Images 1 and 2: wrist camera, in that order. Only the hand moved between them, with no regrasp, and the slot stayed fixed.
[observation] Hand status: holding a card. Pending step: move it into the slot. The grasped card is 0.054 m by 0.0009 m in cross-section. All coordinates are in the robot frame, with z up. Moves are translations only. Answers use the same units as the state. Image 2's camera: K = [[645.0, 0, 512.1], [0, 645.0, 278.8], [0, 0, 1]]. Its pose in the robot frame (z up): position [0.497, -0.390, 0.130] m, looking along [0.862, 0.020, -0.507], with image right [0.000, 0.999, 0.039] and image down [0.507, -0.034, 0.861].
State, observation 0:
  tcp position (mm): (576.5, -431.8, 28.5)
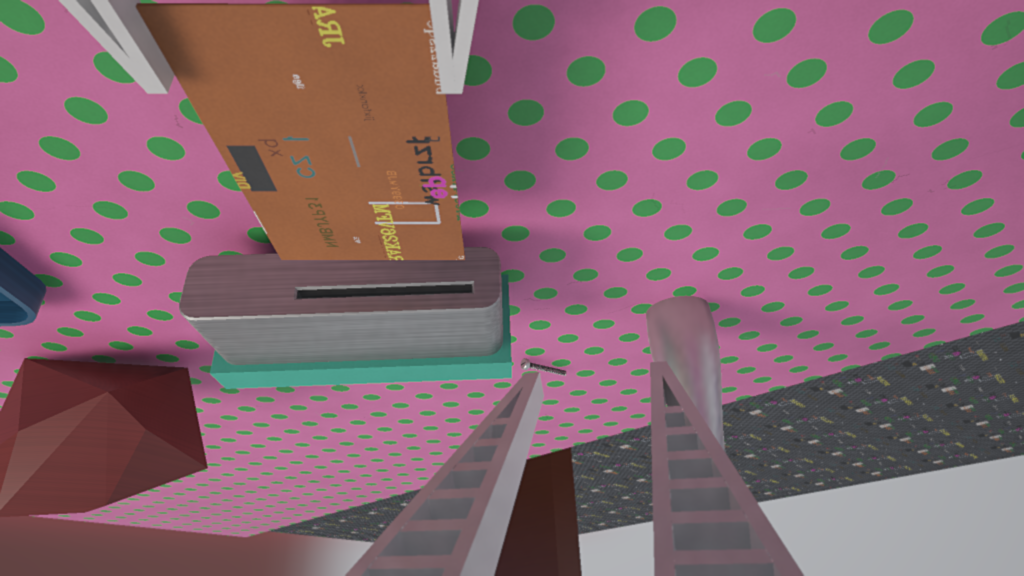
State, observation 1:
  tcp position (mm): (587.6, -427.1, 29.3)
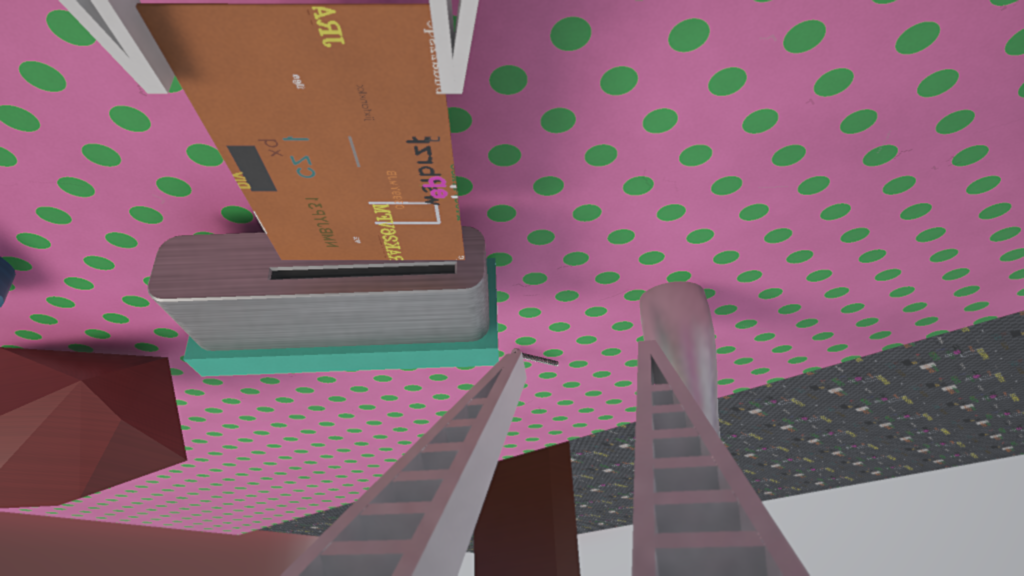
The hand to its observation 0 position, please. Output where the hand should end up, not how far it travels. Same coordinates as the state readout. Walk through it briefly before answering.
Now at (587.6, -427.1, 29.3)
Move by (-11.1, -4.7, -0.8)
x: 587.6 - 11.1 = 576.5
y: -427.1 - 4.7 = -431.8
z: 29.3 - 0.8 = 28.5
Answer: (576.5, -431.8, 28.5)
